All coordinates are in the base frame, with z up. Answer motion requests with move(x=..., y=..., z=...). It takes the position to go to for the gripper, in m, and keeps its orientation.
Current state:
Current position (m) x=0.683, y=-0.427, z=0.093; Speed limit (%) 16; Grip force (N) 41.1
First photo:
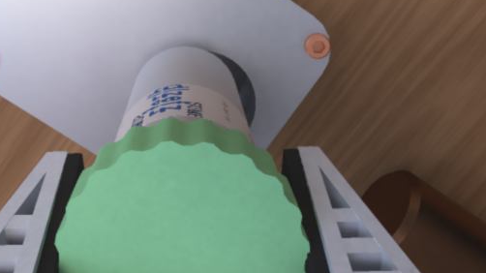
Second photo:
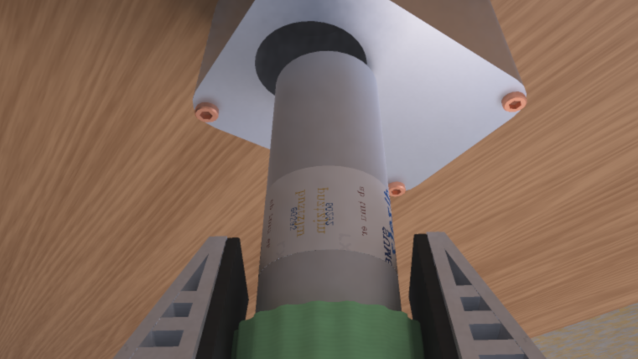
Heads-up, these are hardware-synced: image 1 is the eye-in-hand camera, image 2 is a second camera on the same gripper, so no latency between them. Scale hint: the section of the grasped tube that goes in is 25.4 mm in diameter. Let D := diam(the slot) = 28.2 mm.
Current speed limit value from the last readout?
16%
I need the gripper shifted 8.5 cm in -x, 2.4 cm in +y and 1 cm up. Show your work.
Now at x=0.683, y=-0.427, z=0.093
Move by x=-0.085, y=0.024, z=0.010
x: 0.683 - 0.085 = 0.598
y: -0.427 + 0.024 = -0.403
z: 0.093 + 0.010 = 0.103
=> move(x=0.598, y=-0.403, z=0.103)
